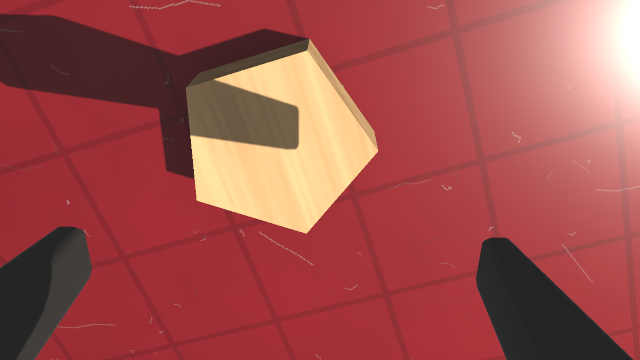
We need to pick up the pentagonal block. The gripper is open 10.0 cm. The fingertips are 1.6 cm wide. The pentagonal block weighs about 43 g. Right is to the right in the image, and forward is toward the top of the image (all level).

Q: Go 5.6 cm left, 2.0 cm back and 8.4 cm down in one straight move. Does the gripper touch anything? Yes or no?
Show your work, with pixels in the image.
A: Path of the gripper's tip: [283, 256] to [168, 181]
Height above the table: 8.8 cm to 0.4 cm
After 8.2 cm, a finger hits the pentagonal block at [323, 180].
Answer: Yes
